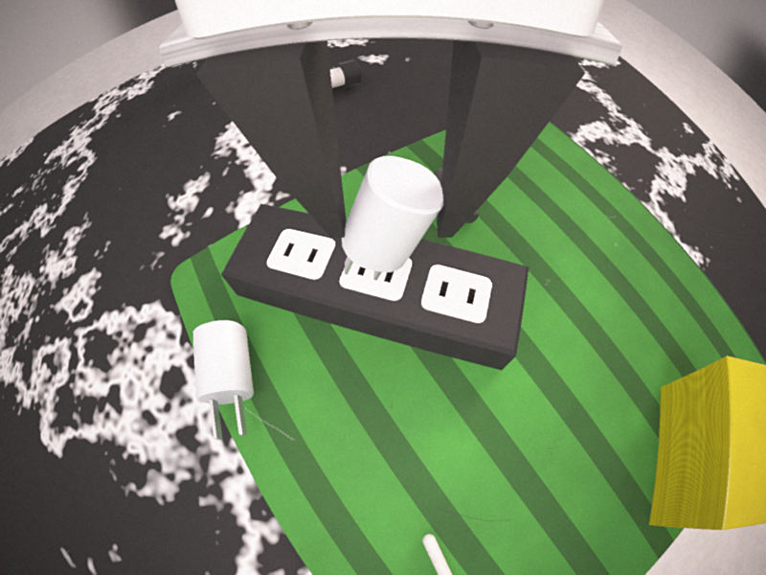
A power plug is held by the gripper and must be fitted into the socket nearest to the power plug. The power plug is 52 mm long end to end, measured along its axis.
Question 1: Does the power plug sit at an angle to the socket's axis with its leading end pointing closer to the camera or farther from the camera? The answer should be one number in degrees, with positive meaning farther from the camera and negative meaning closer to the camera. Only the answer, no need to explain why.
-4

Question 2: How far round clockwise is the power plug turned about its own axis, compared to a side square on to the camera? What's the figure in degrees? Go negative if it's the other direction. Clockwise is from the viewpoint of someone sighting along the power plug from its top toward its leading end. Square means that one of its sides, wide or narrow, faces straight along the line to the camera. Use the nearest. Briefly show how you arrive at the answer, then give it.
Across its leading end, its midline runs from x=344, y=268 to x=376, y=275
Square to the camera, that would run from x=345, y=264 to x=375, y=279
So it's rolled about 20° counterclockwise
Final answer: -20

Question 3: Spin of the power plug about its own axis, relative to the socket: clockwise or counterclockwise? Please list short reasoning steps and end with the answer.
Across its leading end, its midline runs from x=344, y=268 to x=376, y=275
Matched to the socket, that would run from x=345, y=265 to x=376, y=278
So it's rolled about 16° counterclockwise
Final answer: Counterclockwise

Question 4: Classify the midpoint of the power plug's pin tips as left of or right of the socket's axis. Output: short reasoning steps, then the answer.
Leading end at x=360, y=271, socket at x=376, y=271
Gap along the axis ≈ 11.4 mm
Pushed straight in, it lands at x=362, y=284
Its miss has a component of 14.8 px left
Scale that way ≈ 2.22 px/mm
Offset = 14.8 / 2.22 = 6.7 mm
Final answer: Left

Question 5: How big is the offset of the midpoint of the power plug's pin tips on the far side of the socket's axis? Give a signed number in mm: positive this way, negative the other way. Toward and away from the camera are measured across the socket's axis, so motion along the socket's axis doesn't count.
-6.0

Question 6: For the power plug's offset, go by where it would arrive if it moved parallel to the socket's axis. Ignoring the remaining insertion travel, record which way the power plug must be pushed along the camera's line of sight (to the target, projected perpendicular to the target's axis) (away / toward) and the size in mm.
Away, 6.0 mm

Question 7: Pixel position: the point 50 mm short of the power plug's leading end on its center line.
x=405, y=185

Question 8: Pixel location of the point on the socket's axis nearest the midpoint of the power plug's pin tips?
x=374, y=258

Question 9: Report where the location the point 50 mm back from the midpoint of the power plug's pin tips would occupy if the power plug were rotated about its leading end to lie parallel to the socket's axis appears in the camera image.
x=348, y=191
